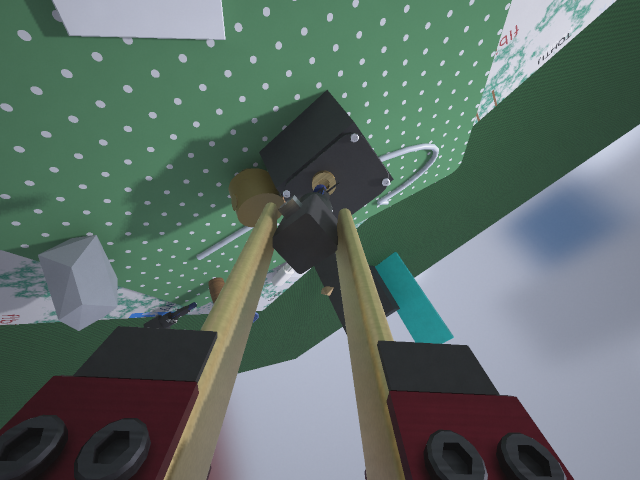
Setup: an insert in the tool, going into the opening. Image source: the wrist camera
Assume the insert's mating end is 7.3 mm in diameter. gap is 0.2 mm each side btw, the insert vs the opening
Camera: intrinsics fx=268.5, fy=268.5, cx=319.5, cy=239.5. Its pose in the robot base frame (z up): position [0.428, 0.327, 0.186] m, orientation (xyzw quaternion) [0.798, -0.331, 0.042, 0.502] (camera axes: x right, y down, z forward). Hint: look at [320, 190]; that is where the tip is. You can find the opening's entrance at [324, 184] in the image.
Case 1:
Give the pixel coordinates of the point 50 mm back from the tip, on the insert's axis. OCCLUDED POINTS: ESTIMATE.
[310, 221]

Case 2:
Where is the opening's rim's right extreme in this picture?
[329, 184]

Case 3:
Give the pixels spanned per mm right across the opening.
1.5

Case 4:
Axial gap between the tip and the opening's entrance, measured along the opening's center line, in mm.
Unclear when looking along the axis: probably 12 to 32 mm. A look from the side would help.

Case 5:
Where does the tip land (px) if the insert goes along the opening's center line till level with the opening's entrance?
[319, 179]

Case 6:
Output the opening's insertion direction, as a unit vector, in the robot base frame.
[0.00, -0.62, -0.79]

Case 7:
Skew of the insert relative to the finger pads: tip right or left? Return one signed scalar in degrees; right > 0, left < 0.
5.7

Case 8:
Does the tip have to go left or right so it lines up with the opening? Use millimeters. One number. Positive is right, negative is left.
2.8

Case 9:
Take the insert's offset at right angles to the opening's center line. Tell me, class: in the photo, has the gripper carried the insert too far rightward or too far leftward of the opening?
It has carried it too far leftward.

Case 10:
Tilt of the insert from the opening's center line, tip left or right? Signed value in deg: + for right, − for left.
5.7

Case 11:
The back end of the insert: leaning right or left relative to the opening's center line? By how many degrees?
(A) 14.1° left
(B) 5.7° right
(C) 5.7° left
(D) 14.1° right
C

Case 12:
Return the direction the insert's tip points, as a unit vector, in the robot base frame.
[0.07, -0.67, -0.74]

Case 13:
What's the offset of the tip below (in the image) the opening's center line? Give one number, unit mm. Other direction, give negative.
-3.4

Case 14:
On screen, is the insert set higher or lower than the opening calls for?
higher
